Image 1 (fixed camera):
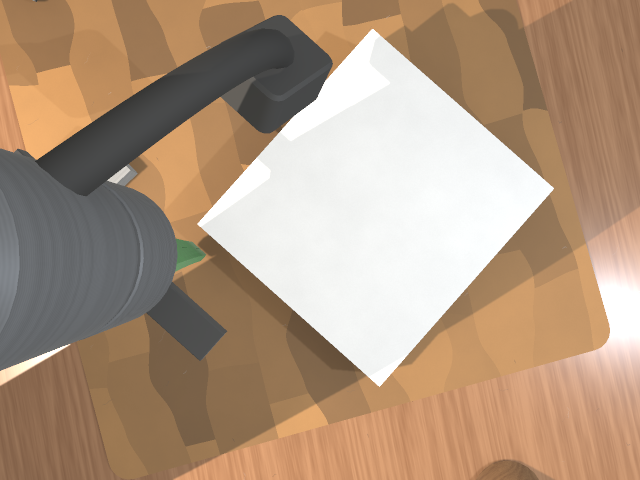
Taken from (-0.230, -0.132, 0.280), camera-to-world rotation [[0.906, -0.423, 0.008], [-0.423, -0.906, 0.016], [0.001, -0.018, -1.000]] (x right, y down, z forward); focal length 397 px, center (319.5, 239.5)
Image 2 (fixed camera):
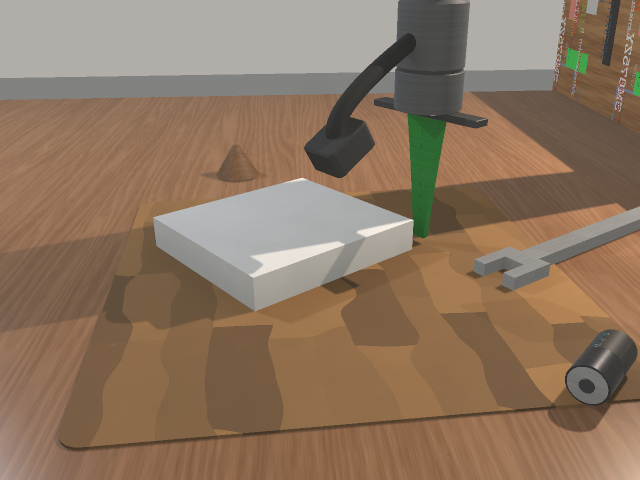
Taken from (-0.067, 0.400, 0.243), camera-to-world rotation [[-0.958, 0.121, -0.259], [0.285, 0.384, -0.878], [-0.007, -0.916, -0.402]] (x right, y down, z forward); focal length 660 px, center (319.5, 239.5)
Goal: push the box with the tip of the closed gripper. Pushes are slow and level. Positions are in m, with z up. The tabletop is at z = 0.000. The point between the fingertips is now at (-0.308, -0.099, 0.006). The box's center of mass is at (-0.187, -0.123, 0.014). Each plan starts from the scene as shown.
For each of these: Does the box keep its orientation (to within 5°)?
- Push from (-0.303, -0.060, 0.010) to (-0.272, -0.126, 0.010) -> No
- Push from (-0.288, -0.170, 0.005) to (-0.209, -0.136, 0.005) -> Yes
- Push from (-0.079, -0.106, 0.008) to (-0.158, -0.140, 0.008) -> No
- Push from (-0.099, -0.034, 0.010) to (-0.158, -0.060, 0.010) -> No
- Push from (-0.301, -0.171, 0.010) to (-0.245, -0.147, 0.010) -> Yes
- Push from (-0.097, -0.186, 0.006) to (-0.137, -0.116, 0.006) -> No
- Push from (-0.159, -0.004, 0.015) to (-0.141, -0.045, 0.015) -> No
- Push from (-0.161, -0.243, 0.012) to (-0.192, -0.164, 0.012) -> No
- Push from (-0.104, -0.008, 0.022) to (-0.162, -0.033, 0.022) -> No
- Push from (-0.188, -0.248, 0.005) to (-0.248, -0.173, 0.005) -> No
